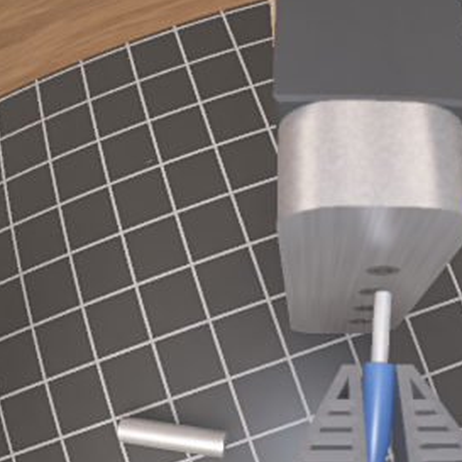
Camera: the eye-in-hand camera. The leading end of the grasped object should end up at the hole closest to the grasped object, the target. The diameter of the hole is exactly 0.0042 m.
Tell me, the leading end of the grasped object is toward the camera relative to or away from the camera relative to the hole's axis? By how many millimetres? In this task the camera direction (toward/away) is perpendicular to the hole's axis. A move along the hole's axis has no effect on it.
Toward, 1.8 mm

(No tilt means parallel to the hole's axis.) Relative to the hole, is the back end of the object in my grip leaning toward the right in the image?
No

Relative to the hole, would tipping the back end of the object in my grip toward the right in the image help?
Yes

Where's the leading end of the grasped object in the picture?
(383, 291)

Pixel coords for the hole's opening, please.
(383, 270)

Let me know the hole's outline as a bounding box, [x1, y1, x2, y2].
[374, 268, 391, 273]

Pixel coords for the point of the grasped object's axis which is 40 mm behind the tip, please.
(372, 459)

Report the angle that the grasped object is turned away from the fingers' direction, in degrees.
22 deg

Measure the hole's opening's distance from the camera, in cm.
14.3 cm

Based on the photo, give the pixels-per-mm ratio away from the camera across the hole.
1.2

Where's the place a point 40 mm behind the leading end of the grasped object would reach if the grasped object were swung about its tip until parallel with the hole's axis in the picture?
(387, 459)

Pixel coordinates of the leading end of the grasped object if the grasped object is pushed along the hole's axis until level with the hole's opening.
(382, 268)
